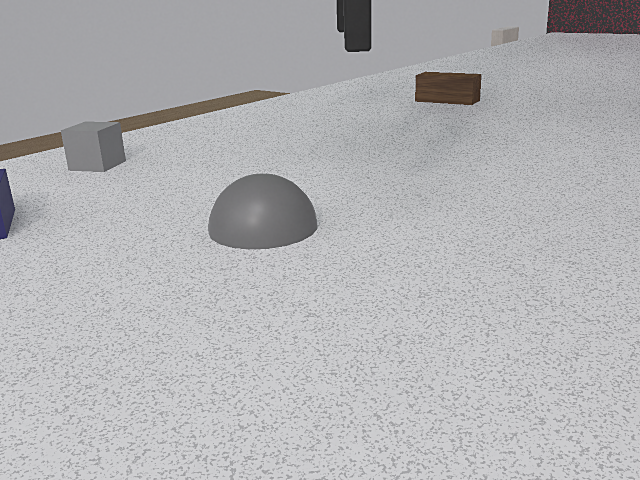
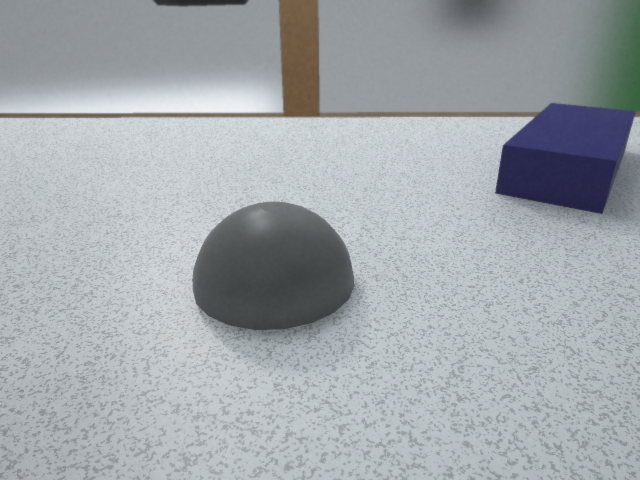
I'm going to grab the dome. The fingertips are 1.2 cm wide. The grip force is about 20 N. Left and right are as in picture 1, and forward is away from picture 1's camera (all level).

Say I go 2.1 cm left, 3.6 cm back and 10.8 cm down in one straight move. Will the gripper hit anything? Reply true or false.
true
